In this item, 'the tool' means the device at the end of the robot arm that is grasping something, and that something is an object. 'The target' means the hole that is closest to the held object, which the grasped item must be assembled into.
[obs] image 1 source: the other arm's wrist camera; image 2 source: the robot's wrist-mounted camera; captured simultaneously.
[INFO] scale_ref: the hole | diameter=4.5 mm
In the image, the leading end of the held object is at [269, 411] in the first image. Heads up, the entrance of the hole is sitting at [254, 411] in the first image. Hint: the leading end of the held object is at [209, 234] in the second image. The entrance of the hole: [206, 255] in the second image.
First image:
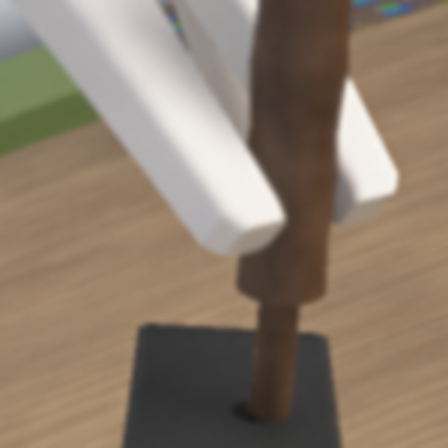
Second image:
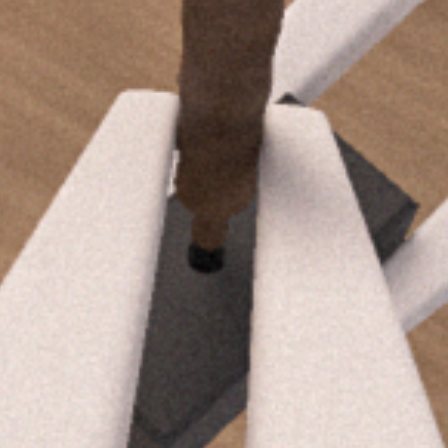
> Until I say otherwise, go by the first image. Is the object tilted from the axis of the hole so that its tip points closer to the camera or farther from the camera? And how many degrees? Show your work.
If it were straight, the object would be seen about 60° from end-on
It's seen about 59° from end-on
Its back end leans 60 - 59 = 1° closer to the camera, so its tip points farther from the camera
Answer: 1 degree farther
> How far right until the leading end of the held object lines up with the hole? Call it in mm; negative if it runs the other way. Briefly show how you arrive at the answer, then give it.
Tip at [269, 411], hole at [254, 411]
Gap along the axis ≈ 1.1 mm
Pushed straight in, it lands at [268, 421]
Its miss has a component of 14.6 px right
Scale that way ≈ 10.18 px/mm
Offset = 14.6 / 10.18 = 1.4 mm
Answer: -1.4
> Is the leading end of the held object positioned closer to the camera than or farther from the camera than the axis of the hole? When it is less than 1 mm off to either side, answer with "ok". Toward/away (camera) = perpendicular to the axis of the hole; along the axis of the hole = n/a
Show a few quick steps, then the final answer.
The first image: tip at [269, 411], hole at [254, 411]
The second image: tip at [209, 234], hole at [206, 255]
Let g be the gap along the axis, d the offset away from the first image's camera, and s the offset to the right in the first image
s ≈ 1.4 mm
In the first image it looks 0.1 mm out along the axis: 0.86 g + 0.51 d = 0.1
In the second image it looks 2.5 mm out along the axis: 0.38 g - 0.68 d + 0.63 s = 2.5
Solving: g = 1.1 mm, d = -1.7 mm
Answer: Closer
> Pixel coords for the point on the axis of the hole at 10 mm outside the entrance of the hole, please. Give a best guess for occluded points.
[262, 320]
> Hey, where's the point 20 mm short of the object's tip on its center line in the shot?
[286, 221]
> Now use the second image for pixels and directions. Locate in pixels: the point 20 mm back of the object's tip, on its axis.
[217, 154]
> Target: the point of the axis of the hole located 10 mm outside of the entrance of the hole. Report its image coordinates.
[210, 219]
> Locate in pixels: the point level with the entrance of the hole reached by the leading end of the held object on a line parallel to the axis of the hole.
[208, 238]
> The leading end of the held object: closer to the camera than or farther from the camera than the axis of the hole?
Farther
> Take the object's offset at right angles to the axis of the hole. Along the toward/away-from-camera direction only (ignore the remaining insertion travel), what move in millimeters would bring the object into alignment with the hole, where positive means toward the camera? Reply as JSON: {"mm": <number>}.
{"mm": 2.2}
